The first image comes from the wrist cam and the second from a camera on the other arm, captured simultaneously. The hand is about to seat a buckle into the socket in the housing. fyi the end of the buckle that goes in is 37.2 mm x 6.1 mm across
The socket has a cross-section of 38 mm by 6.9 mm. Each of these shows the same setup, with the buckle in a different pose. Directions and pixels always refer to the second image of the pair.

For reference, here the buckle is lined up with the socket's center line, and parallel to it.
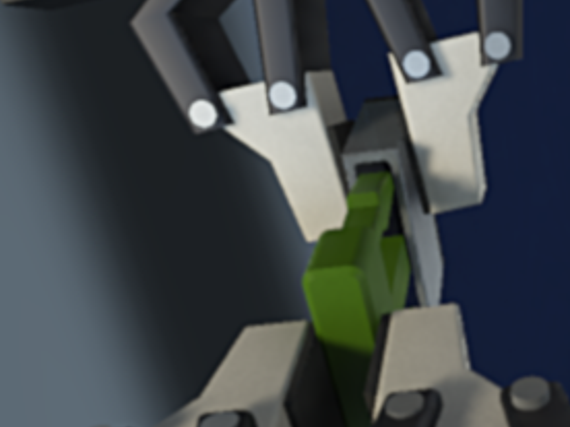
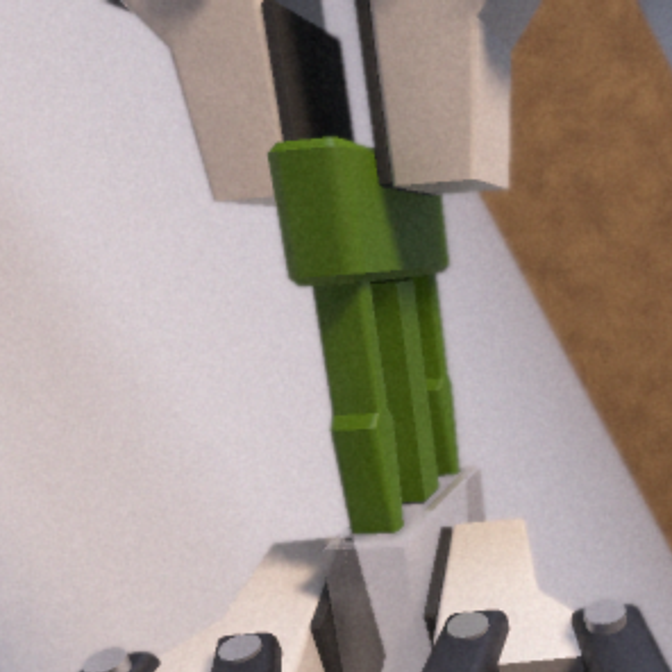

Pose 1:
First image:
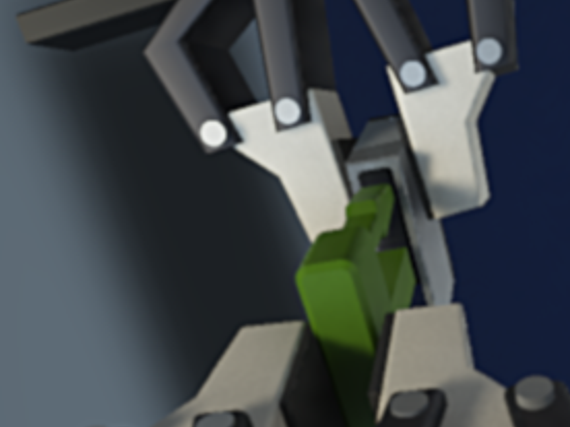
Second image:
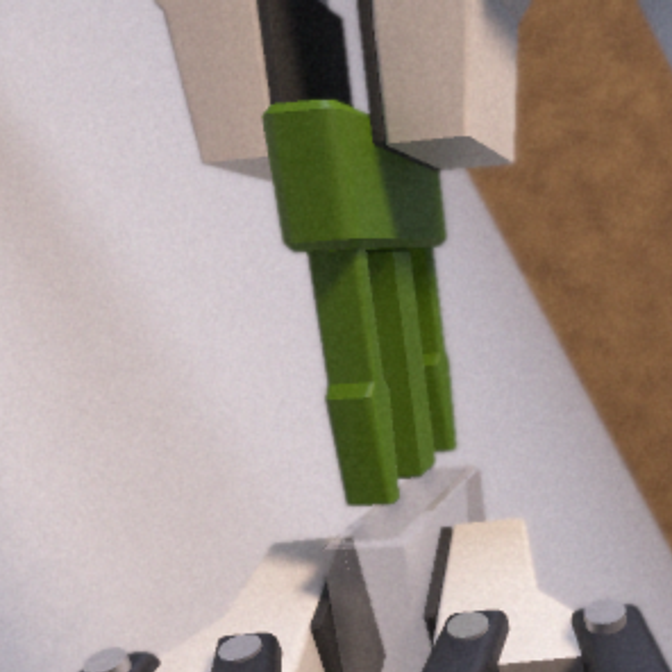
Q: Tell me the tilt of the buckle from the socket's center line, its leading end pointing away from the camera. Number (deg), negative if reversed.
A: 0
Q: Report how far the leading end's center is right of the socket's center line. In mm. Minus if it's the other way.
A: 0
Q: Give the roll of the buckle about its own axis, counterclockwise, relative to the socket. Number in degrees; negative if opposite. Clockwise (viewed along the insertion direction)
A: 0
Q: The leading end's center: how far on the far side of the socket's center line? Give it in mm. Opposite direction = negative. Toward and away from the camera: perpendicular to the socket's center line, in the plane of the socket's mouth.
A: 0
